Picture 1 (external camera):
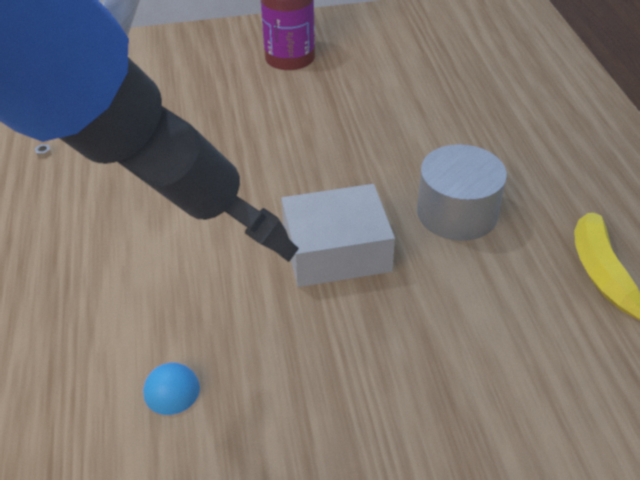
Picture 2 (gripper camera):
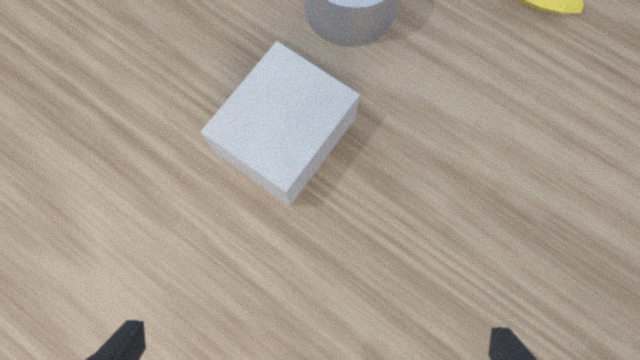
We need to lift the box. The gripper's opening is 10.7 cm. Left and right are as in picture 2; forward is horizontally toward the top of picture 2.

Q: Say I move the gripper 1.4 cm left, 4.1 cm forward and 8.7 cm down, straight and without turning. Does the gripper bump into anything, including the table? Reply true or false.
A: false

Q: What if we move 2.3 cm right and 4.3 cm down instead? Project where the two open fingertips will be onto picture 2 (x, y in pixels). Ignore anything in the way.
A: [241, 328] and [509, 334]

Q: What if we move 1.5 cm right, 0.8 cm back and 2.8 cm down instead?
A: [210, 353] and [504, 359]

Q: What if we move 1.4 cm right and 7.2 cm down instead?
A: [231, 326] and [464, 331]

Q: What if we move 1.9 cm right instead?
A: [207, 334] and [552, 341]

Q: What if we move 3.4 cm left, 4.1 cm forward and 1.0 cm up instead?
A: [38, 198] and [380, 205]
